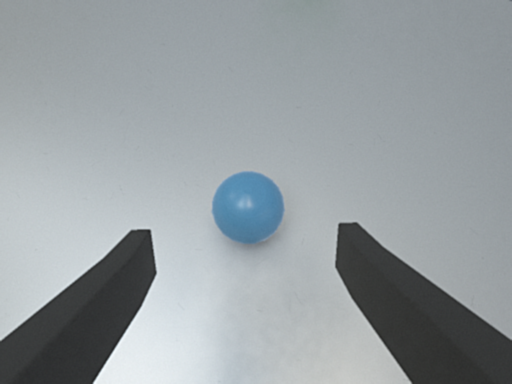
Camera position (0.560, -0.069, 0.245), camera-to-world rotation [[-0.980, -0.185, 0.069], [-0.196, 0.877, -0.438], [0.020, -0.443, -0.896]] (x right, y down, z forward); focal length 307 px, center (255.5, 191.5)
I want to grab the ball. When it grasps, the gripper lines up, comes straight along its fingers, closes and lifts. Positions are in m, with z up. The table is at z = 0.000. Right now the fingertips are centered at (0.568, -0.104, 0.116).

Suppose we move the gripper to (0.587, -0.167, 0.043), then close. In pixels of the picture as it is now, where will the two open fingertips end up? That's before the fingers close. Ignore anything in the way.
(186, 191) and (292, 188)

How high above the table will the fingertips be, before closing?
0.043 m

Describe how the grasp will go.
It's held firmly, and lifts cleanly.

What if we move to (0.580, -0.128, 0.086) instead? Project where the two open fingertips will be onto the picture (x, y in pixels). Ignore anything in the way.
(163, 220) and (304, 216)

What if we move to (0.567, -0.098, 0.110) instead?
(154, 270) and (333, 264)

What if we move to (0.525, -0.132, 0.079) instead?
(263, 237) and (399, 232)

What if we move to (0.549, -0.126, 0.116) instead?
(210, 214) and (381, 209)
